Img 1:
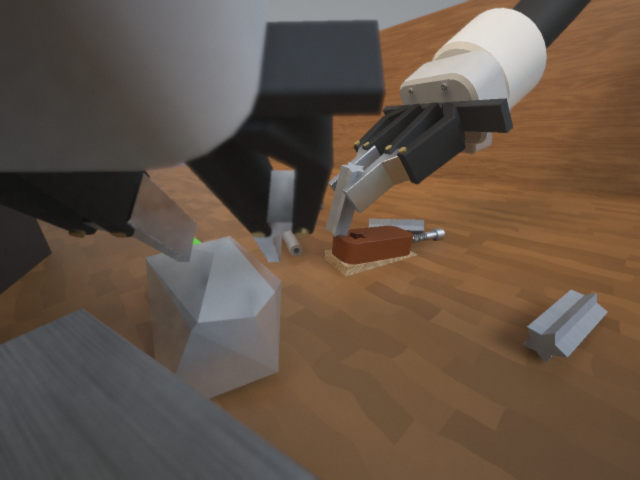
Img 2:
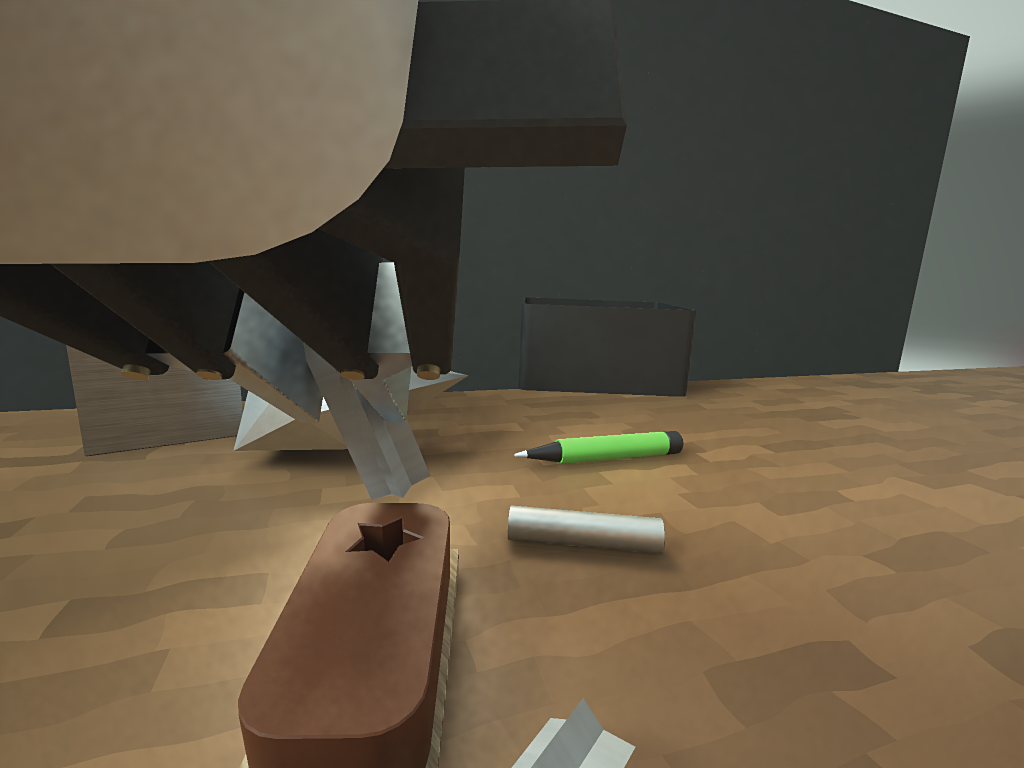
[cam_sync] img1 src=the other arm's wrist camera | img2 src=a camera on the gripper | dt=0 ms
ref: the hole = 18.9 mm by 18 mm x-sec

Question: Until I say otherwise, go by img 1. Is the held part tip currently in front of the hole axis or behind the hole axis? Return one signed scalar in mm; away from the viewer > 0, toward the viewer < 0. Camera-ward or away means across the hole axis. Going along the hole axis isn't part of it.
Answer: -8.6
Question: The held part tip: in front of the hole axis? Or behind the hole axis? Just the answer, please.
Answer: In front
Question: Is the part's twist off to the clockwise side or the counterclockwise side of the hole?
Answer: clockwise
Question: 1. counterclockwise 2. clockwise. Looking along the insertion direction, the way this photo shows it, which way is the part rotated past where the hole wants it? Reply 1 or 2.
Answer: 2
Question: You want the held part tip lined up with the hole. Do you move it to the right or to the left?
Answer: Right
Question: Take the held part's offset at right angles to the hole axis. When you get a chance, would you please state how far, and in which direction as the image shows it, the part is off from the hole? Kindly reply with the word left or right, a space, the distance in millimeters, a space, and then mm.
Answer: left 16.2 mm
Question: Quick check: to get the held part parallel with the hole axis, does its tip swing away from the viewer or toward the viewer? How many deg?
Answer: Toward, 16°
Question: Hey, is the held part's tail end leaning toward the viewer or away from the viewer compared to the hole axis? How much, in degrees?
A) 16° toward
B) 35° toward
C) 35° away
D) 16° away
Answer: A
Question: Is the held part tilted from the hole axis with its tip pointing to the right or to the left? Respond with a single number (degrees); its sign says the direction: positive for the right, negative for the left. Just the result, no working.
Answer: -10
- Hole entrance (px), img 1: [356, 235]
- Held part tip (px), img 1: [336, 230]
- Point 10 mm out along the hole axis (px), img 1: [357, 224]
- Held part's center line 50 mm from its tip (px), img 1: [352, 174]
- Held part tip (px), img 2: [400, 483]
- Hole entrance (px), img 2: [384, 537]
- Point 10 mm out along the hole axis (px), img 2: [382, 505]
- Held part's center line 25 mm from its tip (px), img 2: [368, 410]
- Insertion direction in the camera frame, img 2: [-0.04, 0.95, 0.32]
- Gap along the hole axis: 5.7 mm
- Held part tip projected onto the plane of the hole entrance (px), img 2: [401, 499]
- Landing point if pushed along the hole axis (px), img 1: [336, 237]
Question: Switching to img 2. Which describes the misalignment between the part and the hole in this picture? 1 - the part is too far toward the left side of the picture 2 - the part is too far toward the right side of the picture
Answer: 2
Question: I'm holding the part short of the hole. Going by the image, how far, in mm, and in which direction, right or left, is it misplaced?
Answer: 5.2 mm, right
